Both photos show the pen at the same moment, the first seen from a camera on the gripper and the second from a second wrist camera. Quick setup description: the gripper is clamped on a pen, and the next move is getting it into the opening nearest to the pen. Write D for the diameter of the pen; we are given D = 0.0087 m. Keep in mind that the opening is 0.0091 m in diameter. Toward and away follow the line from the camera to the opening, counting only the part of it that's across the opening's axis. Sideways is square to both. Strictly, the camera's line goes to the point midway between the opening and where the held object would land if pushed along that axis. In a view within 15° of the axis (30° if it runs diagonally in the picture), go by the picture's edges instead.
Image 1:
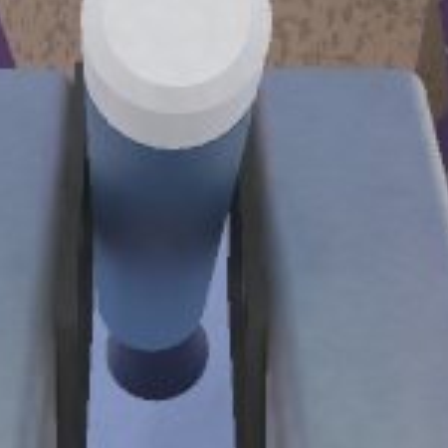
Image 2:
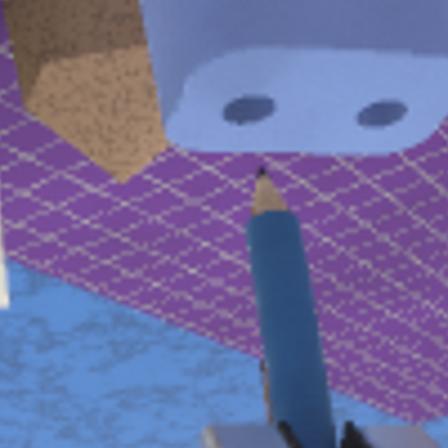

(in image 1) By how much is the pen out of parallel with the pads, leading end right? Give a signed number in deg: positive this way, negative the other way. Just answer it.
-1
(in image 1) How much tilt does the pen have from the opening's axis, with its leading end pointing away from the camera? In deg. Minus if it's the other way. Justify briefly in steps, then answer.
If it were straight, the pen would be seen about 18° from end-on
It's seen about 8° from end-on
Its tail end leans 18 - 8 = 10° towards the camera, so its leading end points away from the camera
Answer: 10
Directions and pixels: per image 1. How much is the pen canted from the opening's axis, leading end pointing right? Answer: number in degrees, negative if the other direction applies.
-2
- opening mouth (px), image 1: [157, 350]
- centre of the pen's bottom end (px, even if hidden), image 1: [149, 314]
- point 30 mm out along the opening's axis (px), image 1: [133, 236]
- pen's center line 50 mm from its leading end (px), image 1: [159, 210]
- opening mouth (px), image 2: [248, 110]
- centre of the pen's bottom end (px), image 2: [260, 168]
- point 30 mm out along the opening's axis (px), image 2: [282, 283]
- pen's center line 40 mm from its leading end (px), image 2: [300, 397]
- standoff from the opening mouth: 10.6 mm
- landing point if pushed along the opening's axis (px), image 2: [248, 109]
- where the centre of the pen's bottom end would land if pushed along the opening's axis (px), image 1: [157, 351]
